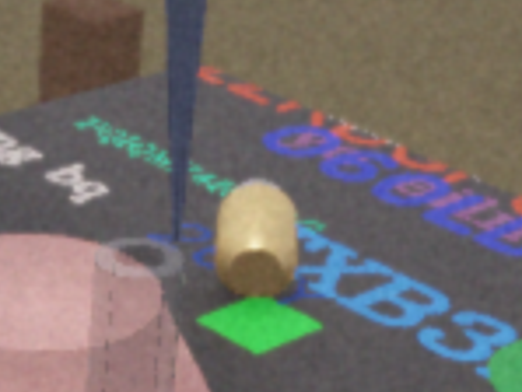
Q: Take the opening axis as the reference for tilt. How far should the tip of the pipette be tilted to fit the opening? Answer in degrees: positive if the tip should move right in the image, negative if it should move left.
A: -3°

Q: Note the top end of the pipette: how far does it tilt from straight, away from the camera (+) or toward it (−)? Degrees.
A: 10°

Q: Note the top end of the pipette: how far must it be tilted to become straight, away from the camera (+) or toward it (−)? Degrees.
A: -10°

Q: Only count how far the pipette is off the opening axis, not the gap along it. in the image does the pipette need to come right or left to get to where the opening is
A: left

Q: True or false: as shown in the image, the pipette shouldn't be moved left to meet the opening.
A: False

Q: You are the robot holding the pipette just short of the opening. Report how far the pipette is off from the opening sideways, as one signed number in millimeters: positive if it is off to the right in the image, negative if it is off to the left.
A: +5.9 mm

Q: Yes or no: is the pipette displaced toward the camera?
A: Yes
